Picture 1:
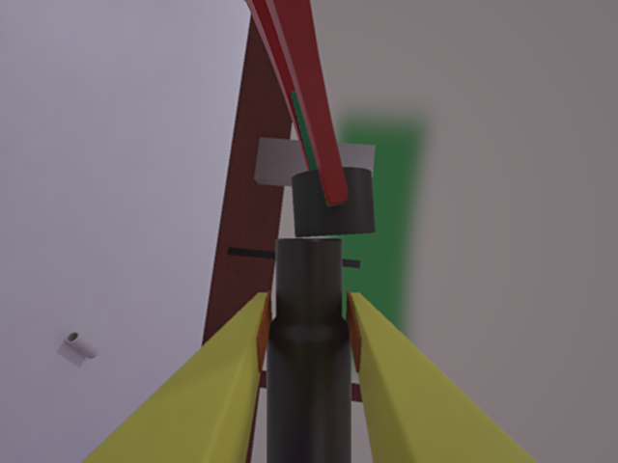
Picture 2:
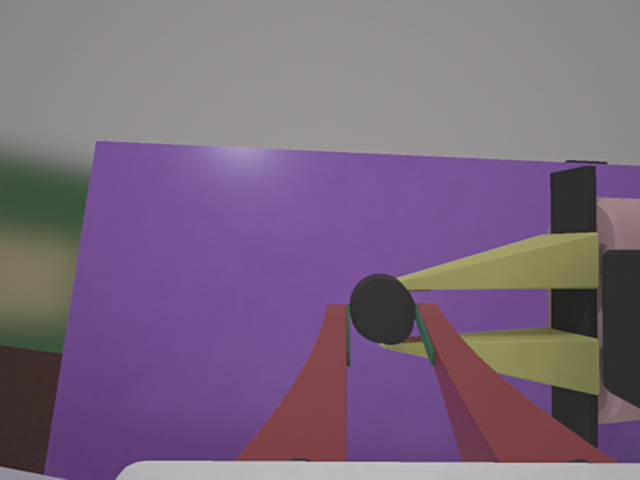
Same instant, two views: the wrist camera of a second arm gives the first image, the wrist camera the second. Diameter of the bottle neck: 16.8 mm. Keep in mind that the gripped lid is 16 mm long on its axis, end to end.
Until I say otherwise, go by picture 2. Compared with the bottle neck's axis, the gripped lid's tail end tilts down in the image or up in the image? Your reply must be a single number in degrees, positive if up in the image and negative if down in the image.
-4
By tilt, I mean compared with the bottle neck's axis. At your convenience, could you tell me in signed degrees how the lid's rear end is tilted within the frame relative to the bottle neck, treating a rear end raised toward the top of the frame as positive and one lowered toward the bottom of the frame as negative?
-4°
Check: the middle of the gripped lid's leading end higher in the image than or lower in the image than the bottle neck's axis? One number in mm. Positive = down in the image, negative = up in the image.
-7.0
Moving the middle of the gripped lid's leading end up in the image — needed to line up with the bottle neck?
no
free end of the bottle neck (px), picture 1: [309, 238]
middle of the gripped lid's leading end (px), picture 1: [334, 235]
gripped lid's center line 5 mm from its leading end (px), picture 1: [333, 216]
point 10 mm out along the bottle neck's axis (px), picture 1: [309, 199]
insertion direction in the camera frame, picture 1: [0.00, 1.00, 0.00]
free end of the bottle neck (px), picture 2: [390, 322]
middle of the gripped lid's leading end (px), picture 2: [379, 302]
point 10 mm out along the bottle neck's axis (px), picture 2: [393, 326]
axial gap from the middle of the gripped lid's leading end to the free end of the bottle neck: 0.8 mm
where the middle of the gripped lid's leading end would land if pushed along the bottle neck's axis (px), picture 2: [379, 302]
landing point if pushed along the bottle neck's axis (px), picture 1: [334, 238]
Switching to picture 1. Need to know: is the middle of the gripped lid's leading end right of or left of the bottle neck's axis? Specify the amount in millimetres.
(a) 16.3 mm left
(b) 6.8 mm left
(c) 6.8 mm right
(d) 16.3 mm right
c
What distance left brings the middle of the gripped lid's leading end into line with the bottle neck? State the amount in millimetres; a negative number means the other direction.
6.8
